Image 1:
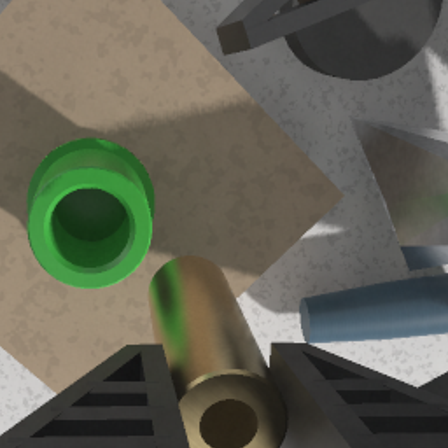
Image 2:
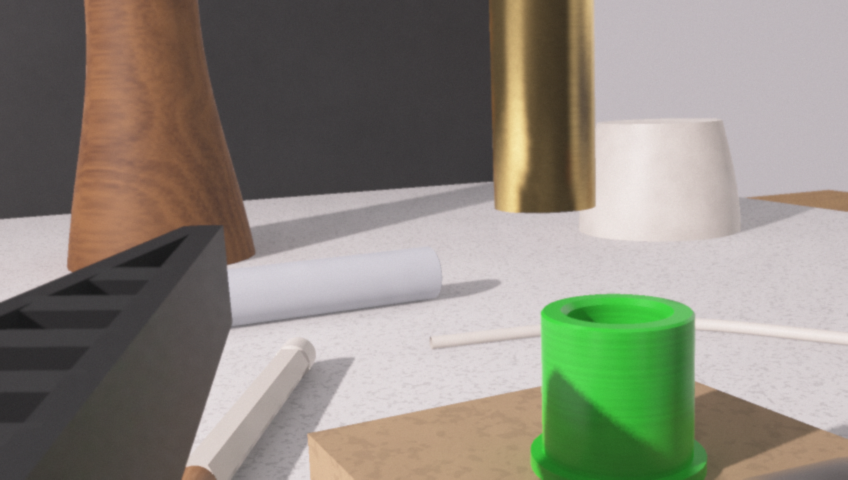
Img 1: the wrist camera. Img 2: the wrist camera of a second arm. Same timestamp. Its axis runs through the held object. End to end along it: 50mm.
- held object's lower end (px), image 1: [188, 295]
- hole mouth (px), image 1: [89, 229]
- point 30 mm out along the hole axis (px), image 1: [86, 273]
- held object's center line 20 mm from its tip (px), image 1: [201, 336]
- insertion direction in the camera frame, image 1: [-0.01, -0.38, 0.93]
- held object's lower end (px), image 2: [544, 206]
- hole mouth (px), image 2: [616, 309]
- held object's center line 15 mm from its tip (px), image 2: [543, 97]
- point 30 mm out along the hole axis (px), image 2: [616, 117]
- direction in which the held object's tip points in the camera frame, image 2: [0.04, 0.99, 0.16]
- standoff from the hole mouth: 19 mm
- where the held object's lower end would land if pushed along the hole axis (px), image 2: [546, 335]
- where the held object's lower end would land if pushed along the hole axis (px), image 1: [179, 266]
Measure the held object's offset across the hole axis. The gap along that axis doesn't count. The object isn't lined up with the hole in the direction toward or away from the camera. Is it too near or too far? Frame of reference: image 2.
Too near
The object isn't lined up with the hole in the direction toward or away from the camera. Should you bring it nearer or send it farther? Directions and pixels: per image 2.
Farther
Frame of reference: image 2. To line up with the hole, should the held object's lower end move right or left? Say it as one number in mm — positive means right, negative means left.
10
